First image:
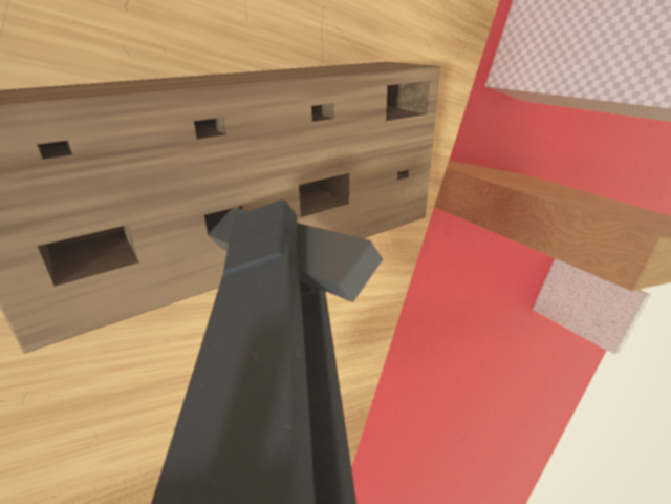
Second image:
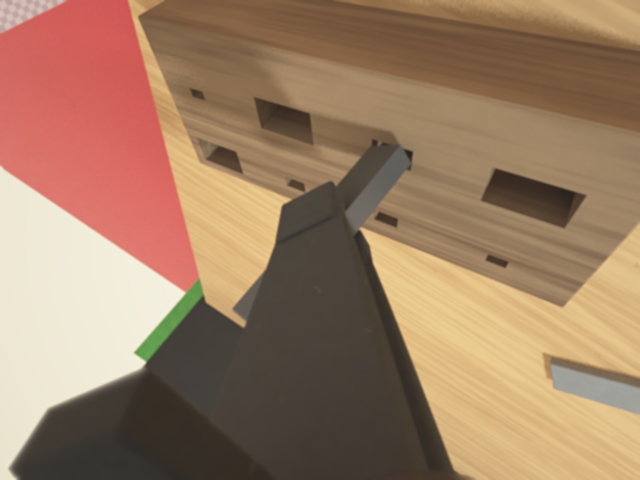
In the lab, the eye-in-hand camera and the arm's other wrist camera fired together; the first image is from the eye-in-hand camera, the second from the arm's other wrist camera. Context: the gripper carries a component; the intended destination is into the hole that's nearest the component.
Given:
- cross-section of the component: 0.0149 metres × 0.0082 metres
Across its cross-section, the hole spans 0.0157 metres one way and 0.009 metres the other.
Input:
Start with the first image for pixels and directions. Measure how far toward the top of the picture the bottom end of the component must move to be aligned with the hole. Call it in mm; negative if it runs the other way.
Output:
+2.3

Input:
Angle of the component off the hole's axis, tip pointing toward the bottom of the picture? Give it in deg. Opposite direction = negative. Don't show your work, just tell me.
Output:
+10

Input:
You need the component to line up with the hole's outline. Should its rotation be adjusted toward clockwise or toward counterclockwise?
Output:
It should be adjusted toward clockwise.

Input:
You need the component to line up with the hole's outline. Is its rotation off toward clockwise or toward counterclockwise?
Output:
It's off toward counterclockwise.

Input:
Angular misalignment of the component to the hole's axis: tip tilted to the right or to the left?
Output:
left

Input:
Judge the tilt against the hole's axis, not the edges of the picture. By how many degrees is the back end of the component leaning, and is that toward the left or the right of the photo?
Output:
8°, toward the right.
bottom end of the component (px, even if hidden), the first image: [226, 227]
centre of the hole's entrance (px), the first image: [225, 220]
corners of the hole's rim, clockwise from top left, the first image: [203, 214], [242, 205], [245, 225], [207, 236]
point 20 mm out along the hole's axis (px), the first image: [245, 239]
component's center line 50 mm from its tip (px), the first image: [304, 253]
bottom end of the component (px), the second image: [390, 153]
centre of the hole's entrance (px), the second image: [391, 155]
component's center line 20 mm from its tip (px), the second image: [357, 193]
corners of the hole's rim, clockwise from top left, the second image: [371, 138], [413, 151], [410, 171], [371, 158]
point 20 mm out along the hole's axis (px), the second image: [366, 191]
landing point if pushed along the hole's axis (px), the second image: [393, 150]
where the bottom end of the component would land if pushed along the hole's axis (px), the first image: [224, 226]
